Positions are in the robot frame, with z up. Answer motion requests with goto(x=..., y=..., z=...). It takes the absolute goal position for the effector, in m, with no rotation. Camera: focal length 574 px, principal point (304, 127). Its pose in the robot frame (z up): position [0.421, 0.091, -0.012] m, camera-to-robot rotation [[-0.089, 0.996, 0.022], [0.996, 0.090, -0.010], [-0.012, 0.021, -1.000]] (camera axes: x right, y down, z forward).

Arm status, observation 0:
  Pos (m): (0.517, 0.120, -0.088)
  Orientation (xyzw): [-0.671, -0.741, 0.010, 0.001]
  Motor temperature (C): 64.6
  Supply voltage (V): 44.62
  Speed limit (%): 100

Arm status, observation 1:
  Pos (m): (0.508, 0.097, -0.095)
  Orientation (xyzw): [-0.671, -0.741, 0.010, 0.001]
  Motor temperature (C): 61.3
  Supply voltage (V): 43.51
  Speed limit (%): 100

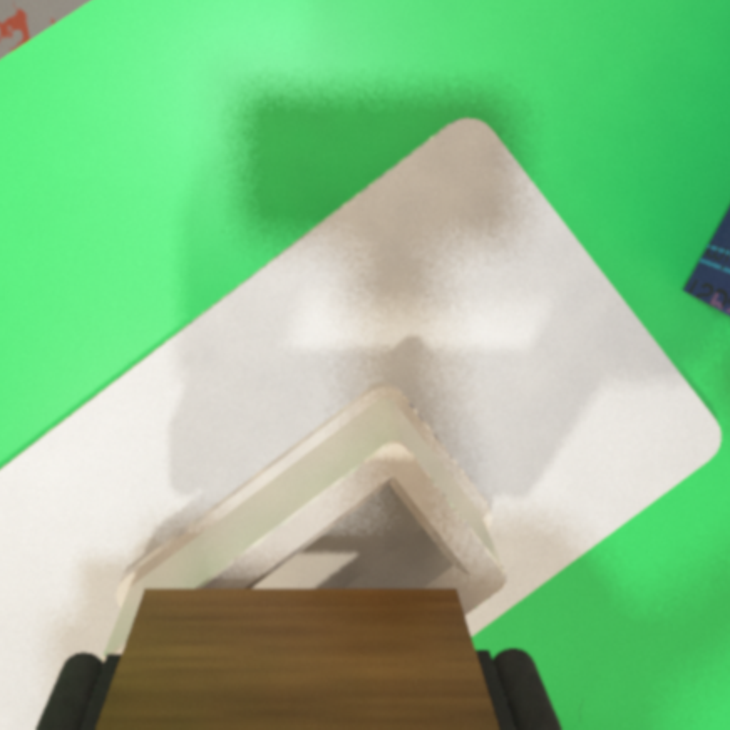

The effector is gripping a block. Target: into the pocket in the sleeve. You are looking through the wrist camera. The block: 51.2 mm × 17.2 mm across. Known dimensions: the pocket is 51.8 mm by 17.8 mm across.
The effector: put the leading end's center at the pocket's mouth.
goto(x=0.508, y=0.097, z=-0.097)
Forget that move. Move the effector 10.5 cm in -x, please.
goto(x=0.403, y=0.097, z=-0.095)
